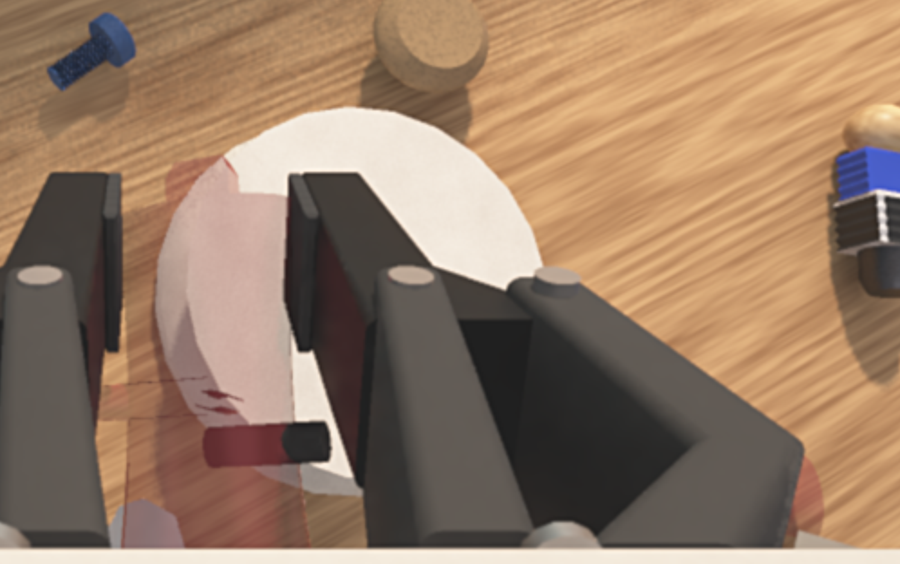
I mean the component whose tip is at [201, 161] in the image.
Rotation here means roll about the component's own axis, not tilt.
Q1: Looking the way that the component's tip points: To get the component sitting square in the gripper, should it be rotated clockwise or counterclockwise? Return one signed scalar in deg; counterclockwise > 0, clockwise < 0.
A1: -25.0
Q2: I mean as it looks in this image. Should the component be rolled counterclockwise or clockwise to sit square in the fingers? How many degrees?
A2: 25.0° clockwise
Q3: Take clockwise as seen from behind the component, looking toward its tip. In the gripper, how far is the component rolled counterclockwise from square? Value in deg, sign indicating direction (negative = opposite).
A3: 25.0
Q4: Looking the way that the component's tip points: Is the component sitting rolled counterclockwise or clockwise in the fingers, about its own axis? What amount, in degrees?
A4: 25.0° counterclockwise
